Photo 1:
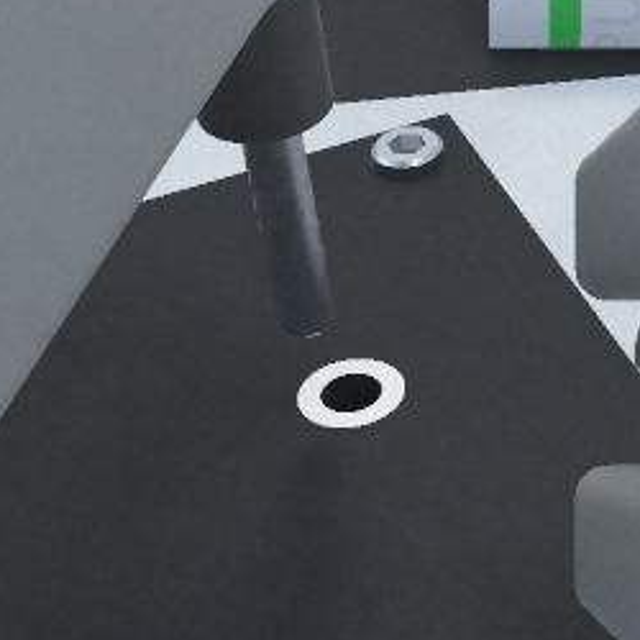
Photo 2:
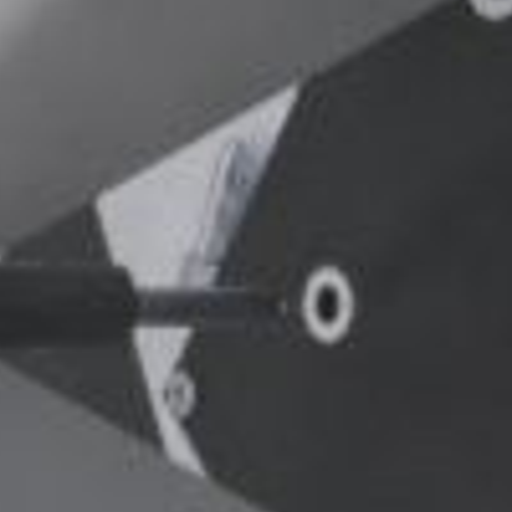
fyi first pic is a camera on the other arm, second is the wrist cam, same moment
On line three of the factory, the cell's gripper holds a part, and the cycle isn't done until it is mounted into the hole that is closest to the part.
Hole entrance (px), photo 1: [351, 393]
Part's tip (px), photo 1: [308, 325]
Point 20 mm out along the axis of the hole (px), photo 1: [309, 164]
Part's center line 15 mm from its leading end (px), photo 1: [272, 144]
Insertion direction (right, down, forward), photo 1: [0.06, 0.77, 0.63]
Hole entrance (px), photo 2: [327, 304]
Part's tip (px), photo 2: [275, 307]
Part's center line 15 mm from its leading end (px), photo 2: [143, 307]
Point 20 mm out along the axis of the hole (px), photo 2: [159, 304]
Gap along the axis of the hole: 8.3 mm
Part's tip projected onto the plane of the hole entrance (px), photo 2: [345, 307]
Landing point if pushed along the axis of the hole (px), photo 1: [326, 416]

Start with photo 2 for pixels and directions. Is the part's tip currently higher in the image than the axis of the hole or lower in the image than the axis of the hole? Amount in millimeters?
Lower, 0.3 mm

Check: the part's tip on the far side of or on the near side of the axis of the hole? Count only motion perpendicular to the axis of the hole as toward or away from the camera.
Near side

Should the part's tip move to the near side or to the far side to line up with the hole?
Far side
